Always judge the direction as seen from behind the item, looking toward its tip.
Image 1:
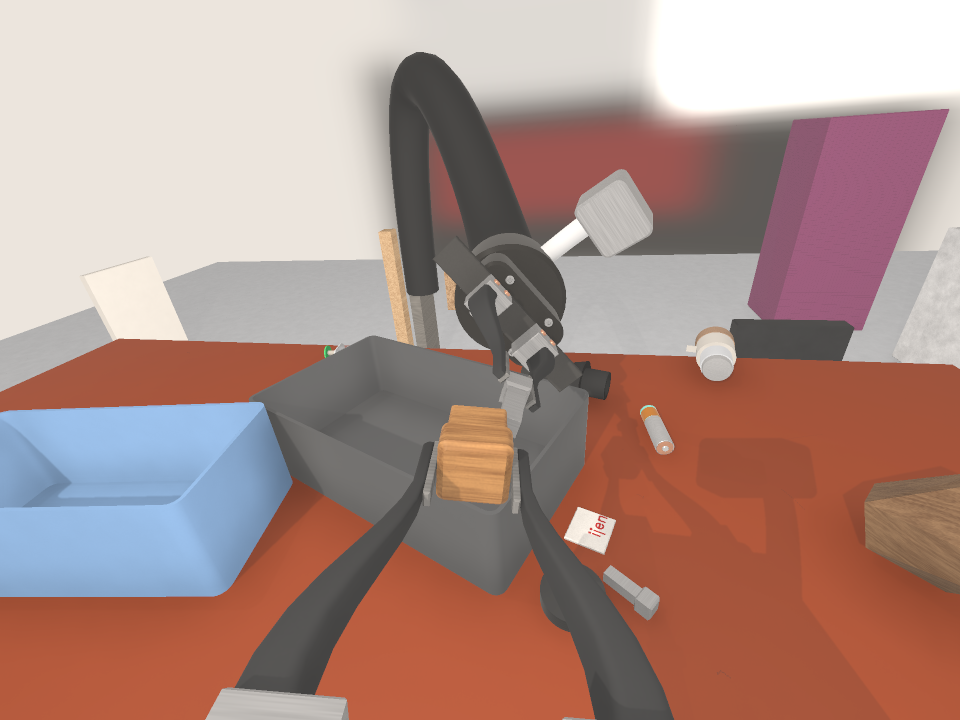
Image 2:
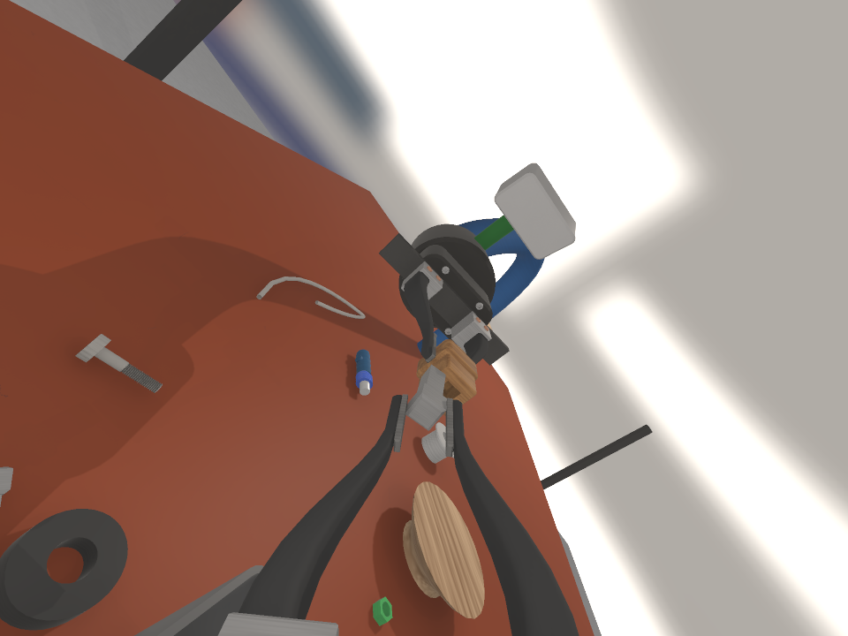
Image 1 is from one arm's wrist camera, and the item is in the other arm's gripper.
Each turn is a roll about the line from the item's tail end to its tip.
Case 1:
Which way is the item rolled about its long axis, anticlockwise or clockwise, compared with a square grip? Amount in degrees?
32° clockwise
